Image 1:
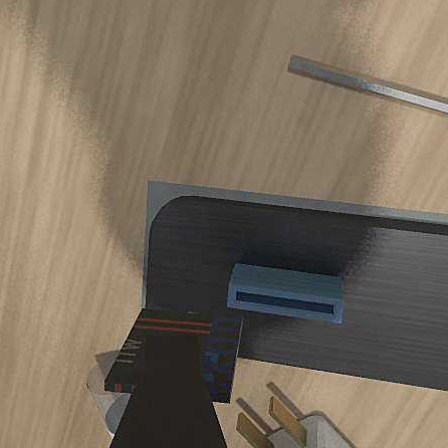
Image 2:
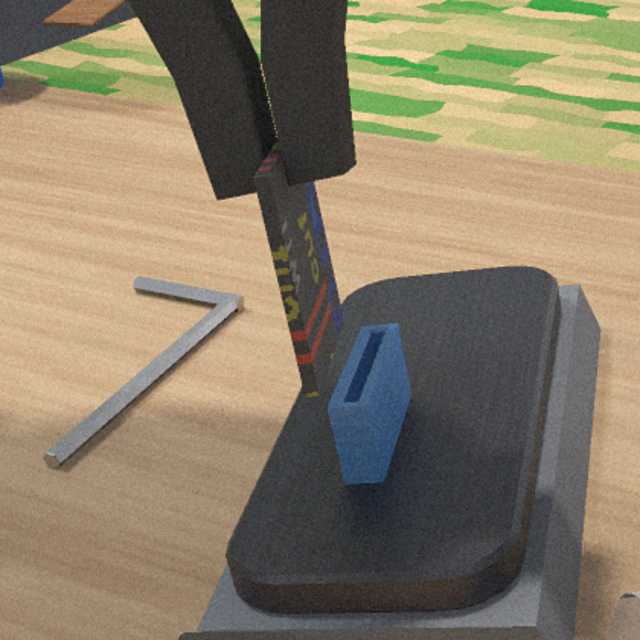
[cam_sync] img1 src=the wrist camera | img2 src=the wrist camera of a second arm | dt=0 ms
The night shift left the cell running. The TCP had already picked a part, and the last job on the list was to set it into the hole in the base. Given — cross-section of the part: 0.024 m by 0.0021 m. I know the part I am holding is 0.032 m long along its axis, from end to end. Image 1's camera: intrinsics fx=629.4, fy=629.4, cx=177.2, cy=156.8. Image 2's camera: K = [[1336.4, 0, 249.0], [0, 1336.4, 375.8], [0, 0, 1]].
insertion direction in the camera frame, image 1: [0.20, -0.21, 0.96]
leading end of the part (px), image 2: (326, 358)
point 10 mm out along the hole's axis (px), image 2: (352, 308)
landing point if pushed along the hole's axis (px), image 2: (342, 430)
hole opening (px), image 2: (364, 363)
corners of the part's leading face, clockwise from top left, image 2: (331, 324), (344, 322), (320, 396), (305, 397)
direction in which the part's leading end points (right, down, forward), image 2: [0.22, 0.88, 0.41]
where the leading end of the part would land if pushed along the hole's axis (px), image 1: (200, 294)
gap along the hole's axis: 12.2 mm

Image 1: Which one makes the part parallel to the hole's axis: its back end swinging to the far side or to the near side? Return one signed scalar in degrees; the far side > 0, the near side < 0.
1

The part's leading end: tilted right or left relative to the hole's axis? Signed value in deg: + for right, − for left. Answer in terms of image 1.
-1
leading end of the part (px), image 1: (191, 315)
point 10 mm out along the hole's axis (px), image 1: (283, 322)
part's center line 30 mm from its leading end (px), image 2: (281, 160)

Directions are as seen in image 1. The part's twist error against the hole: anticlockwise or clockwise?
The twist error is anticlockwise.

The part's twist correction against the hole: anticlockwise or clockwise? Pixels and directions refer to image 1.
The twist correction is clockwise.
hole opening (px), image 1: (284, 303)

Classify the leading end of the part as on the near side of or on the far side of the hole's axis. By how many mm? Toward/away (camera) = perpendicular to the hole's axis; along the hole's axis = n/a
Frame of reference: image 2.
near side, 20.5 mm
